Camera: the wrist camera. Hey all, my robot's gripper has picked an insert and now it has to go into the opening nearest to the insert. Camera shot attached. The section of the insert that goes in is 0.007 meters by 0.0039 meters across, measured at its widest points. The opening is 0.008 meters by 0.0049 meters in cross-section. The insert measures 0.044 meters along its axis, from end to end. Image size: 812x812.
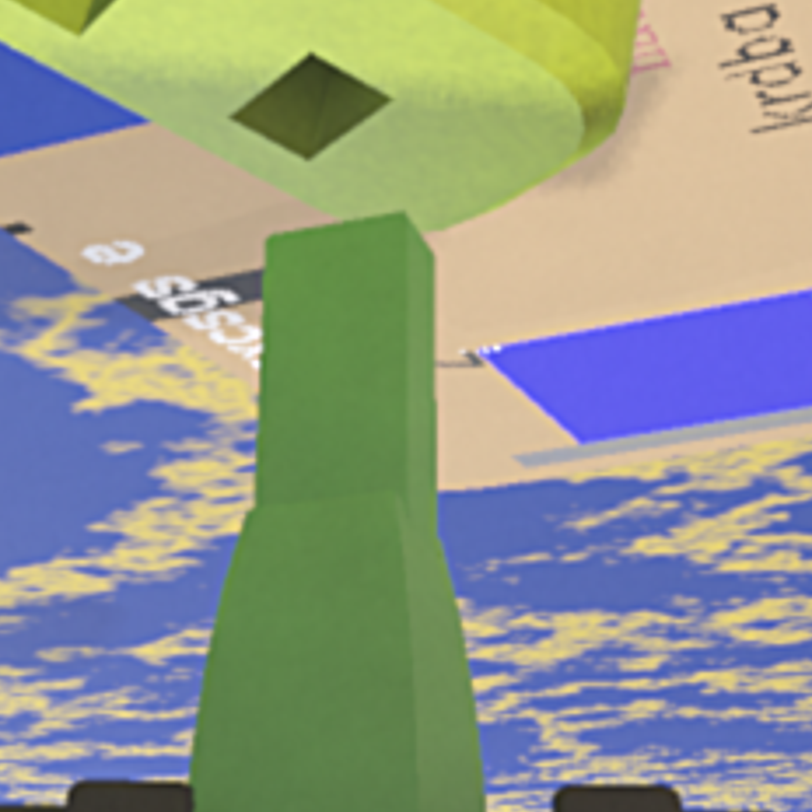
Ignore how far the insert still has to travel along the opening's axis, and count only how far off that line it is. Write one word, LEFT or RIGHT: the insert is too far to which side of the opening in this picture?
RIGHT
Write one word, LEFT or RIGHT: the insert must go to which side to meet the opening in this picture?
LEFT
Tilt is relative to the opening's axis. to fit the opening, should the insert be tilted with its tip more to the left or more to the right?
right
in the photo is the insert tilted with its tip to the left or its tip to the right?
left
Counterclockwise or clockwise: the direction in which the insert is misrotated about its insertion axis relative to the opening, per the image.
clockwise
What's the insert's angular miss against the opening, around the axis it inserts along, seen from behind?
36 degrees clockwise
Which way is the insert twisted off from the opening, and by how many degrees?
Clockwise, 36°
